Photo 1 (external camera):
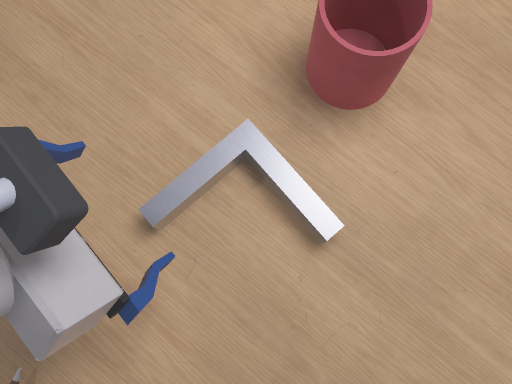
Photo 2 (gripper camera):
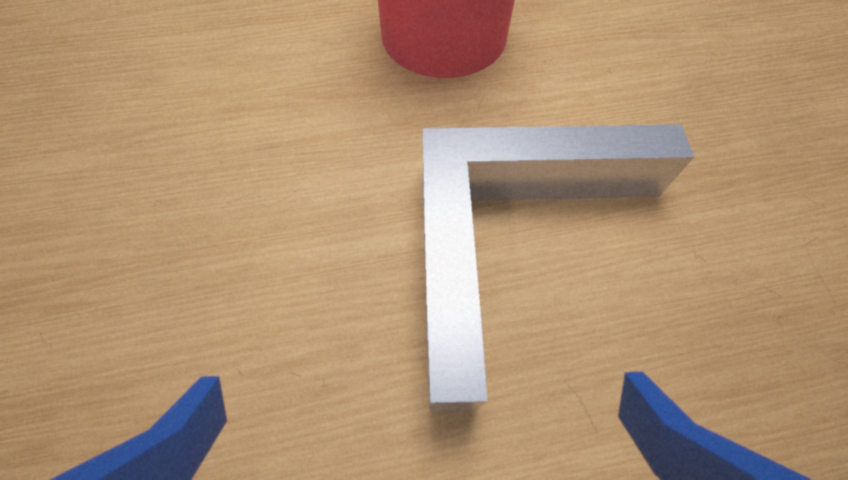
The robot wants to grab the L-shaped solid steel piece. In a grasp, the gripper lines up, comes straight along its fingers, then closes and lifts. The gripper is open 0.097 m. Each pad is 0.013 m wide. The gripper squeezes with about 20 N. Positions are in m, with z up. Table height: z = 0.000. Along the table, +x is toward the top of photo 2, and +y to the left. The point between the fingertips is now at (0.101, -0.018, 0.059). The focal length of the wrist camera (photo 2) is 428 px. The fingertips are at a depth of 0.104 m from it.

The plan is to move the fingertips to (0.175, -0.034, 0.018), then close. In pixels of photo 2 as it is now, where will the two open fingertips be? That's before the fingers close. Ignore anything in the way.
(343, 218) and (581, 216)

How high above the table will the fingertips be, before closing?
0.018 m

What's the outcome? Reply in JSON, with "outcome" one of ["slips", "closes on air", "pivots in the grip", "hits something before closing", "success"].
{"outcome": "success"}
